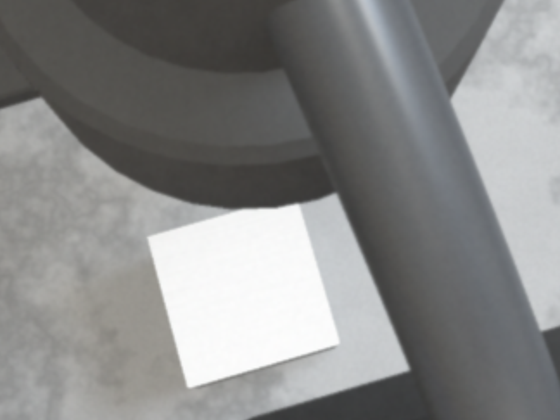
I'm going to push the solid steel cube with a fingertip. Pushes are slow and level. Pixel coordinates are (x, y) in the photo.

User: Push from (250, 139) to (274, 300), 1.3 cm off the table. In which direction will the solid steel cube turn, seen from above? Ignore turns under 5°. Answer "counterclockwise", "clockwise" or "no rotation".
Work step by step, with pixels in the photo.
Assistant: In the photo, it goes mostly down.
The center of mass is at (245, 295).
The push's line passes right of the center of mass.
Pushing down, right of the center of mass, turns it clockwise.
Answer: clockwise
